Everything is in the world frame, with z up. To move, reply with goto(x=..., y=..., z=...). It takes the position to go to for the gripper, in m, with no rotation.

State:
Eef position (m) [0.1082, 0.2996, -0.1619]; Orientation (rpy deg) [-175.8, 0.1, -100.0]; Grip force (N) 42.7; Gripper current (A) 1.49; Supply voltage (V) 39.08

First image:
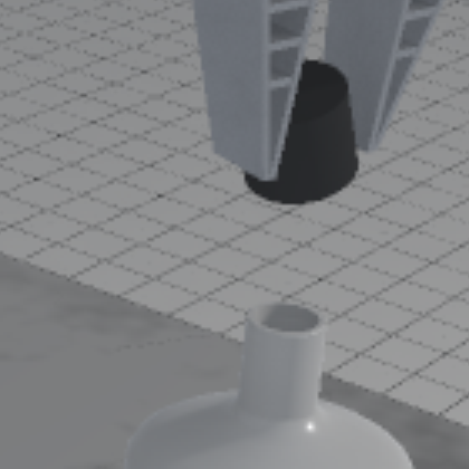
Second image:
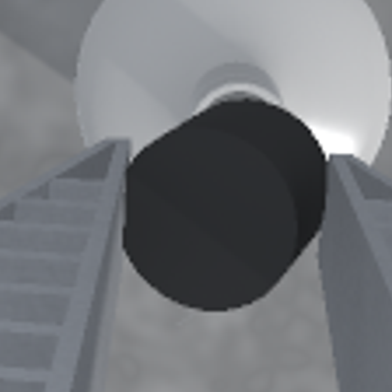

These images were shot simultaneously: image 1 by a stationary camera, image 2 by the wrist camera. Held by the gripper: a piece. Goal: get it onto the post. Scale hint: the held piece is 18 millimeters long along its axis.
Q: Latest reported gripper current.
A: 1.49 A

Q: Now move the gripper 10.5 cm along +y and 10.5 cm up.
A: goto(x=0.1082, y=0.4046, z=-0.0569)
